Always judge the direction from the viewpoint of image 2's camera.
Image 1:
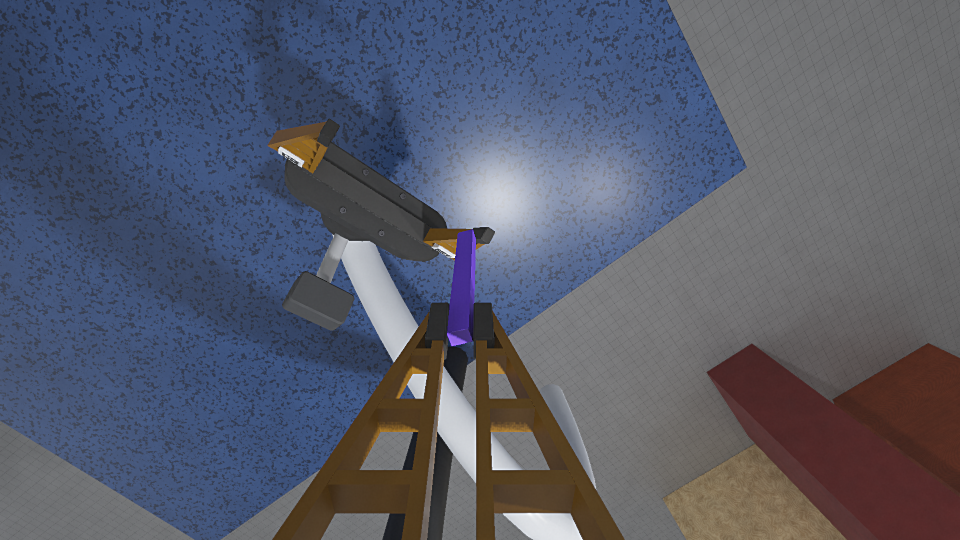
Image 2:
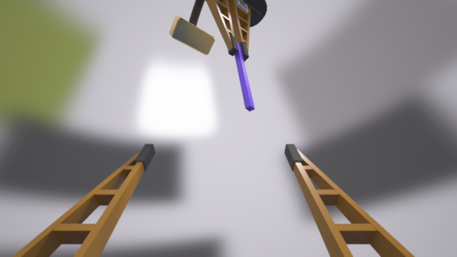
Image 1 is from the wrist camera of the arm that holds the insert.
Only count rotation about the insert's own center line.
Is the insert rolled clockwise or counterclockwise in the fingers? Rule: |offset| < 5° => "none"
Clockwise
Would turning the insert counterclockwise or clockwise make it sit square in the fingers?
Counterclockwise
